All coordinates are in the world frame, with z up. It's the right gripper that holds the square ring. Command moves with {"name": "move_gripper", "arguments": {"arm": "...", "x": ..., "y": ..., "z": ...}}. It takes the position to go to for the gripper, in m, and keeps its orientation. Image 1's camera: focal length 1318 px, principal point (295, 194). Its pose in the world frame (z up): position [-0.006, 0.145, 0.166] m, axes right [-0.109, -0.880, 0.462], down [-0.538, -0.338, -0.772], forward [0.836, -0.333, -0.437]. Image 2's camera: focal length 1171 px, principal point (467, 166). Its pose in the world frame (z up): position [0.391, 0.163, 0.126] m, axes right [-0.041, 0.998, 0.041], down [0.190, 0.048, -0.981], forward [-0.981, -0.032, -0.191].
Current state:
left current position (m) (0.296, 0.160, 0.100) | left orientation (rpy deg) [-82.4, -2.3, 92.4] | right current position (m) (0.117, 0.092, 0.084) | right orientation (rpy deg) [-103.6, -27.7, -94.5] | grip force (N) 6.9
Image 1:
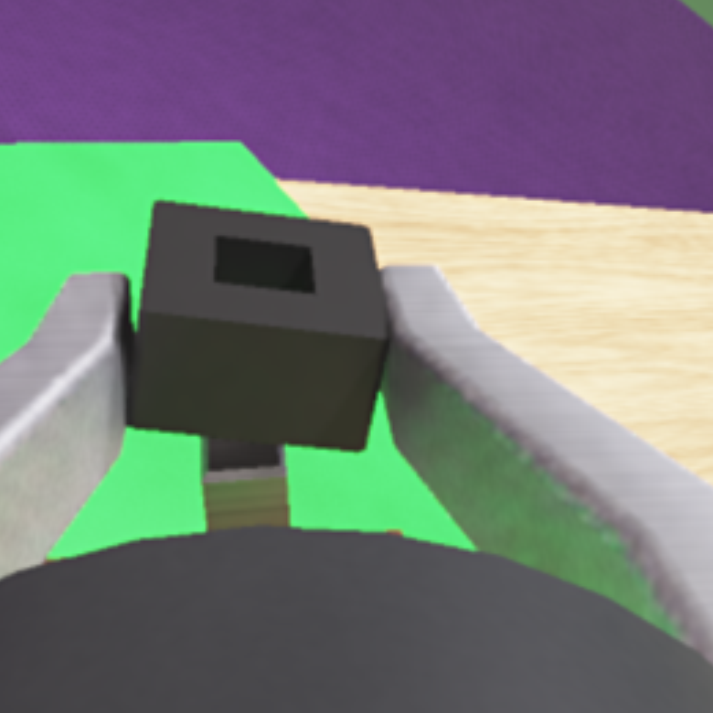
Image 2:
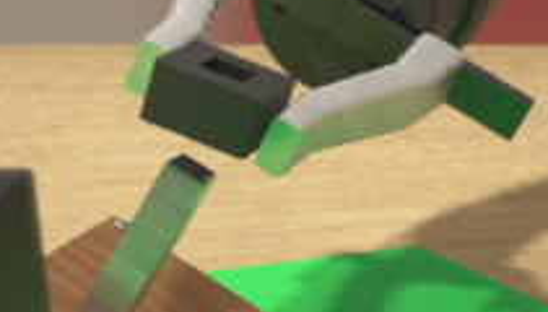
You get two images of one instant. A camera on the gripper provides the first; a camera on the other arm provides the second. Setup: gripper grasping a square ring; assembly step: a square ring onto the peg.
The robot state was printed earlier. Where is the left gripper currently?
(0.296, 0.160, 0.100)
